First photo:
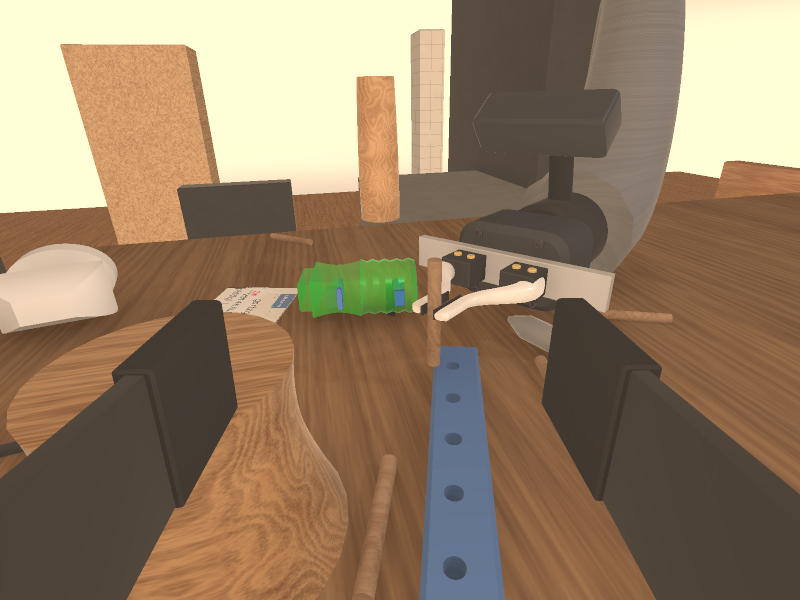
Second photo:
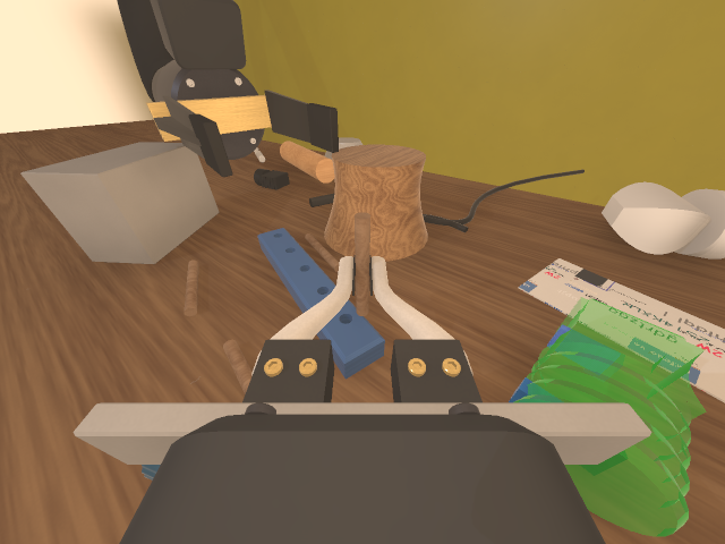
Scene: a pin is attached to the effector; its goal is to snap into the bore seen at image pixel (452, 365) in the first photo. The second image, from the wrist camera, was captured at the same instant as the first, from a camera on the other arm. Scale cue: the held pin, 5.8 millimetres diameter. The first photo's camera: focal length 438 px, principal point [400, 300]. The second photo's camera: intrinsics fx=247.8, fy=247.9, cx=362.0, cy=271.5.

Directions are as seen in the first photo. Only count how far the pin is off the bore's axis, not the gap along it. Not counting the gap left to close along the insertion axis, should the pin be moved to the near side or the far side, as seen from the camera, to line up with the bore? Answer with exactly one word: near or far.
near

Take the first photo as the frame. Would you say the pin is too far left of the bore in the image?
Yes

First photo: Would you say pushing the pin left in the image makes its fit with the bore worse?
Yes
